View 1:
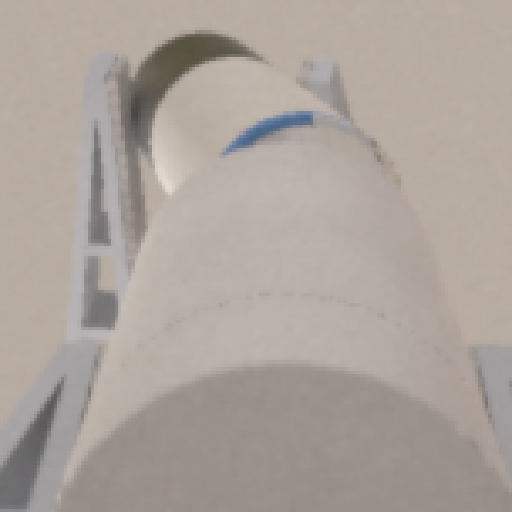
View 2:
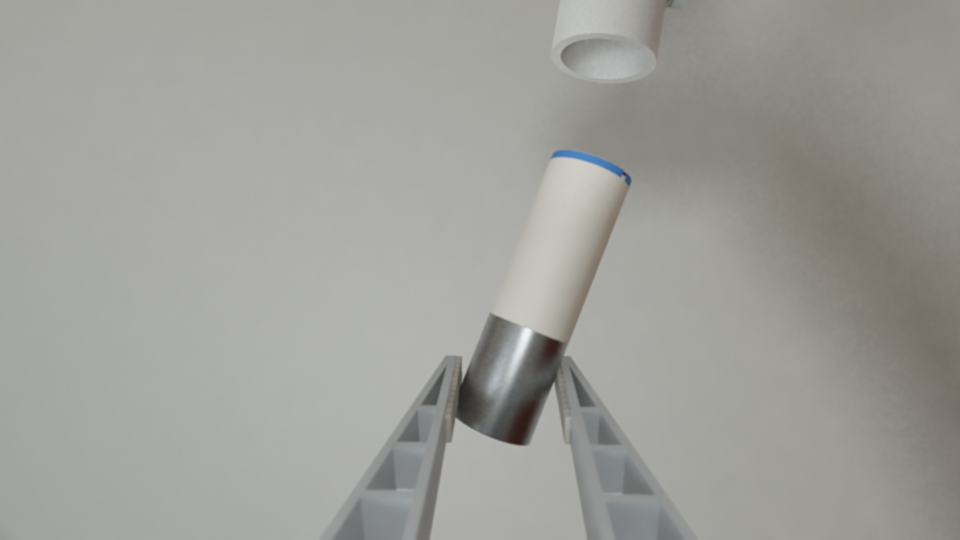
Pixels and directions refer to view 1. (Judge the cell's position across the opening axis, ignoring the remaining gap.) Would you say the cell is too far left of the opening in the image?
No
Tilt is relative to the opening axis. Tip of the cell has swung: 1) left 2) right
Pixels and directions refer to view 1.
2
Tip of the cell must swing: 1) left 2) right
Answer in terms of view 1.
1
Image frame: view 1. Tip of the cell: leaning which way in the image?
Right
